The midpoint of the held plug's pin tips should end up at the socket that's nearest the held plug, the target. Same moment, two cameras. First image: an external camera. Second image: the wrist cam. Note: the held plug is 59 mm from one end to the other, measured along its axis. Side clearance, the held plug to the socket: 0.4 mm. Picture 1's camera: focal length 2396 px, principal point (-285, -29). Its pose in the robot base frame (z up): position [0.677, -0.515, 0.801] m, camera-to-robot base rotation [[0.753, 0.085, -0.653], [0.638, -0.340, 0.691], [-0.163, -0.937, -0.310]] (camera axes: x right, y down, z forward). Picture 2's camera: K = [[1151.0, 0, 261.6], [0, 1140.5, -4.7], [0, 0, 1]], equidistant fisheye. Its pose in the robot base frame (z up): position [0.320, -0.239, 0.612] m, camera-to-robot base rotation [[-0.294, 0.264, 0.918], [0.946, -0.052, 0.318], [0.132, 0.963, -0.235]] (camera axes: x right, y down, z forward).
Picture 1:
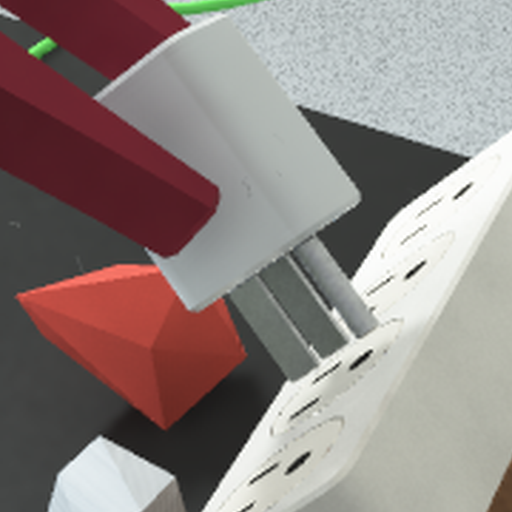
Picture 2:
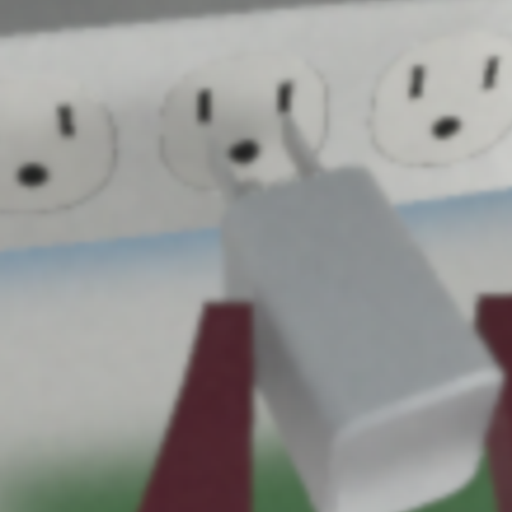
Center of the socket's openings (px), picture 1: (336, 376)
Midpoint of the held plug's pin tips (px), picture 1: (344, 349)
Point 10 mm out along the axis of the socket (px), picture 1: (295, 333)
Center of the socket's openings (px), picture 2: (245, 126)
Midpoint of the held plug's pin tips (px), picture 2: (248, 161)
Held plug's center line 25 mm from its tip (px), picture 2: (310, 275)
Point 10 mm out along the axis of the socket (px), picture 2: (256, 169)
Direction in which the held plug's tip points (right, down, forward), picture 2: [-0.37, -0.57, 0.73]
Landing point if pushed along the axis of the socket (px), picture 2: (245, 148)
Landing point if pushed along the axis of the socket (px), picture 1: (356, 362)

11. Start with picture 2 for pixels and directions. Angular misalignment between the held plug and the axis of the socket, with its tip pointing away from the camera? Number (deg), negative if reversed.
-4

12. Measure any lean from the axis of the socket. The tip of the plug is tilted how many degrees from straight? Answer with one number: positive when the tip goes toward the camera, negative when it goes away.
+4°

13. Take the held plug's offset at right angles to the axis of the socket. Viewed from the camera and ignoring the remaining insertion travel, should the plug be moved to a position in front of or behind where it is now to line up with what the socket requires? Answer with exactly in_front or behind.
in_front

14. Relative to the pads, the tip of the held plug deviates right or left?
Left

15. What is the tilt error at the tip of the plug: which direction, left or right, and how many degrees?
Left, 10°

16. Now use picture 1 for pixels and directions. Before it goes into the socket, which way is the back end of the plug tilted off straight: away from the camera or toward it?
The back end is tilted 8° away from the camera.
